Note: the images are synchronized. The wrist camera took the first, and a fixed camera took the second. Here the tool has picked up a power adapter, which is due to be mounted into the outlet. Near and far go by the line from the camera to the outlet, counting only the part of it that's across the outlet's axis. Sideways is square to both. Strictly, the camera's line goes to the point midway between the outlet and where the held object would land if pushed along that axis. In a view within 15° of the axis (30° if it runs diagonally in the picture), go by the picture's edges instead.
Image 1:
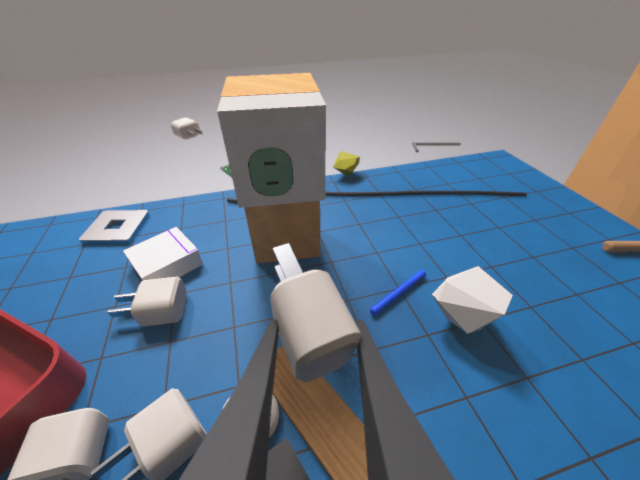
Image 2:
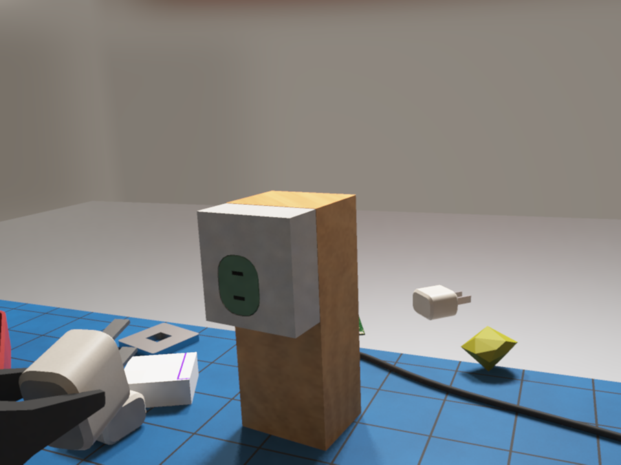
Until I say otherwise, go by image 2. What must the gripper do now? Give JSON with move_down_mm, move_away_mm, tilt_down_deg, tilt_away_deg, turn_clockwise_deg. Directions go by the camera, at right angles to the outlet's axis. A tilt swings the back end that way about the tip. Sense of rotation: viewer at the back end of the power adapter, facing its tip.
{"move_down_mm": 1.1, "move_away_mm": 2.5, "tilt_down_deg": -17, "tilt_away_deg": 9, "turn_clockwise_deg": -1}
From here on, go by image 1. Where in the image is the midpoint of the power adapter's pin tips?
(281, 255)
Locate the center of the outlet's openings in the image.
(271, 173)
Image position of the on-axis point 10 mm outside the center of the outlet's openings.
(272, 182)
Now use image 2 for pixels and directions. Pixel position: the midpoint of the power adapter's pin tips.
(126, 334)
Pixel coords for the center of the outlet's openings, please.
(238, 285)
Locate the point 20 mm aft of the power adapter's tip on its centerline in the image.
(97, 366)
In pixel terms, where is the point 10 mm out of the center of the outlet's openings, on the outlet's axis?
(225, 291)
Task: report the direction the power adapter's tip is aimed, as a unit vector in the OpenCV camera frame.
[0.24, -0.41, 0.88]
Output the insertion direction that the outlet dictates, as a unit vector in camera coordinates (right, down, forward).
[0.51, -0.21, 0.84]
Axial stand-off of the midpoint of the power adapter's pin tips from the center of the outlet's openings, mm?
72.1 mm
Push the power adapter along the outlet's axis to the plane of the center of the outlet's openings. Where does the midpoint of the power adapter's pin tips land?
(240, 282)
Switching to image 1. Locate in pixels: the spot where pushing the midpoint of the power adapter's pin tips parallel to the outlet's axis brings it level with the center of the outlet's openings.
(274, 169)
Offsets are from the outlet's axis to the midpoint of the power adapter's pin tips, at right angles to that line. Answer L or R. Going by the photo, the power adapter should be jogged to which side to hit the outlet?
L
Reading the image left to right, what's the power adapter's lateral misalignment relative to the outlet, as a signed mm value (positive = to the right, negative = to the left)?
+1.7 mm
